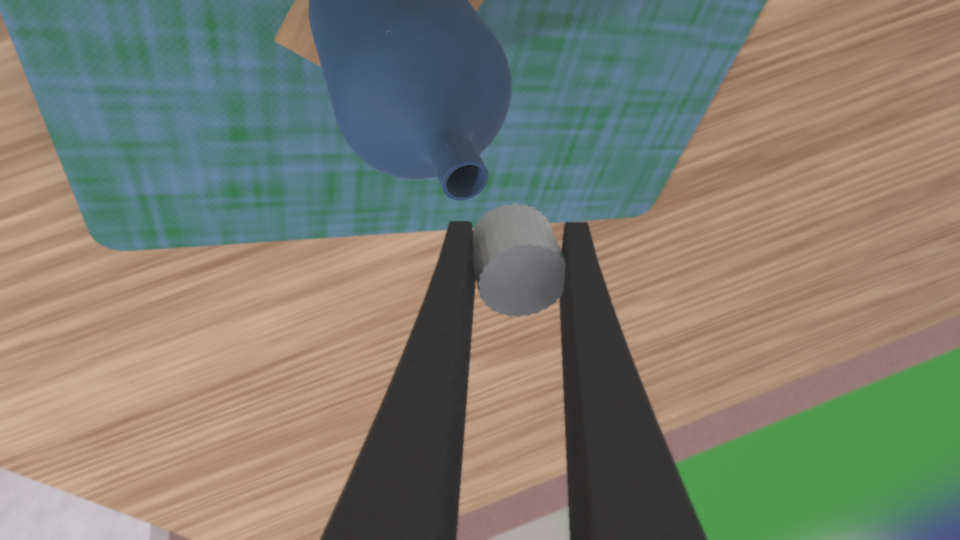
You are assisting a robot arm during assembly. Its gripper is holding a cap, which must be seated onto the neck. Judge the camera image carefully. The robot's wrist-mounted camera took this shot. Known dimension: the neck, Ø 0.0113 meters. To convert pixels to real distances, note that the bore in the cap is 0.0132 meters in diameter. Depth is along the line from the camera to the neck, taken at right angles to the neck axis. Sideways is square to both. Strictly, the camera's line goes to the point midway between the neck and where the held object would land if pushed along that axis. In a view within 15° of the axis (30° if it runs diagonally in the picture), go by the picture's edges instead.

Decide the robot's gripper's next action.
Tilt the cap's tail end 6° right and 14° away from the camera, pivoting on its leading end. Shift the cap 2.9 mm left. Then guide it straight on.
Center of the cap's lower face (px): [510, 239]
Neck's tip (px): [465, 181]
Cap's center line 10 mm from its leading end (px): [519, 269]
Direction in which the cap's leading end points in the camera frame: [-0.12, -0.61, 0.79]
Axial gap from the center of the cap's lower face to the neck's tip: 21.4 mm
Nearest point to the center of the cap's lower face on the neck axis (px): [497, 245]
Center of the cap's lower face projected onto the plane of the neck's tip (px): [477, 176]
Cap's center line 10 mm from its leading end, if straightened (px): [529, 275]
